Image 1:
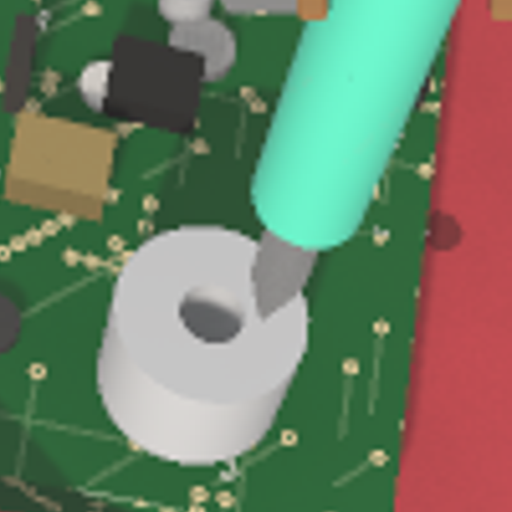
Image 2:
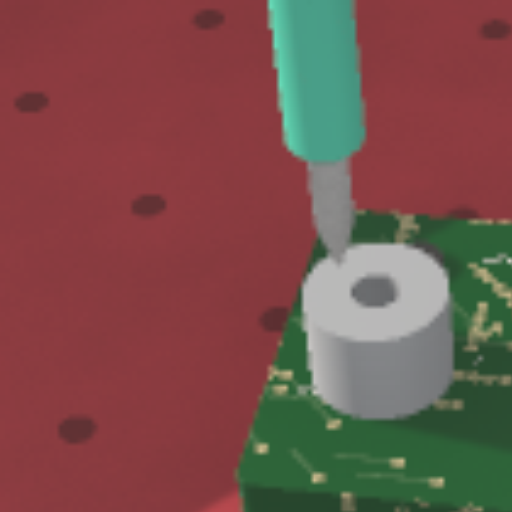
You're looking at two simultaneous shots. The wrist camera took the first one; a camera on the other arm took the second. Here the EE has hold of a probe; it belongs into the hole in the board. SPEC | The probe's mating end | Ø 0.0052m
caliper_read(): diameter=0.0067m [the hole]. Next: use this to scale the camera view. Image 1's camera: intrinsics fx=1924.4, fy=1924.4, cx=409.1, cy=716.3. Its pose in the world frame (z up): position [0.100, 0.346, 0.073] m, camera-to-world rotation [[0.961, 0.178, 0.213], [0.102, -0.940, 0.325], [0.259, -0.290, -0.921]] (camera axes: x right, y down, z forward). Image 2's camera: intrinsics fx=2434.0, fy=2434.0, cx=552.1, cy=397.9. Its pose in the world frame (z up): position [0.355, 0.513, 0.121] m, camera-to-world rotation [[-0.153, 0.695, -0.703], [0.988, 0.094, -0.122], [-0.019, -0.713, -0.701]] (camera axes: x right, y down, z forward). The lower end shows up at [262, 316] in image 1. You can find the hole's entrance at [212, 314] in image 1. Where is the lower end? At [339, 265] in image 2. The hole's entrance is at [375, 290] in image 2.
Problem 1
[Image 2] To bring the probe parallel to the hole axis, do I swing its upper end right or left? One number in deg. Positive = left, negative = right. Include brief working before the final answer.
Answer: Lower end at [339, 265]
30 mm back along its center line: [319, 84]
If it were straight, that would be at [319, 84]
The difference has a component of 0.0 px left
At about 8.06 px/mm, that's 0.0 / 8.06 = 0.0 mm
Its upper end leans asin(0.0 / 30) = 0° that way
So: 0
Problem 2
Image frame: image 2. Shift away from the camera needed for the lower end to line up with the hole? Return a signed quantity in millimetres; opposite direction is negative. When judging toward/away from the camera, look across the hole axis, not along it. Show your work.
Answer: Image 2: lower end at [339, 265], hole at [375, 290]
Image 1: lower end at [262, 316], hole at [212, 314]
Let g be the gap along the axis, d the offset away from image 2's camera, and s the offset to the right in image 2
s ≈ -4.6 mm
In image 2 it looks 3.9 mm out along the axis: 0.75 g + 0.67 d + 0.01 s = 3.9
In image 1 it looks 4.7 mm across the axis (right is positive): -0.91 d - 0.41 s = 4.7
Solving: g = 8.0 mm, d = -3.1 mm
So: 3.1
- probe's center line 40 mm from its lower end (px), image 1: [357, 72]
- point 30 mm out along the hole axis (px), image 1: [268, 149]
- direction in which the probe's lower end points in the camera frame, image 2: [0.02, 0.71, 0.70]
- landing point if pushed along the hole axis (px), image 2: [343, 309]
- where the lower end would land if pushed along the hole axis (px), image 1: [247, 353]
